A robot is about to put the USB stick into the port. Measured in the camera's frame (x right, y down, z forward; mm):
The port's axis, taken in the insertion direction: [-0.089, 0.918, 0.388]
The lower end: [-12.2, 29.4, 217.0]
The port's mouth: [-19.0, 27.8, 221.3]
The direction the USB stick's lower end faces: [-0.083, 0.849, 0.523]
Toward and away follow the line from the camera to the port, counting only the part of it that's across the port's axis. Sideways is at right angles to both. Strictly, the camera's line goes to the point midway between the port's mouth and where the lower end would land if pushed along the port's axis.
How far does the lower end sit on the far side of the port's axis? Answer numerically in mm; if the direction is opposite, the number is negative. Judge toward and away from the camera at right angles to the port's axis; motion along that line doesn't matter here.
-4.7
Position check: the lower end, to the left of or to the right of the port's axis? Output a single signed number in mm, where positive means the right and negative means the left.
6.6
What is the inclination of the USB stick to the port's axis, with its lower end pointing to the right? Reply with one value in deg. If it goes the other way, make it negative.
1
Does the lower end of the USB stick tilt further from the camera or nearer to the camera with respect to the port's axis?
Further
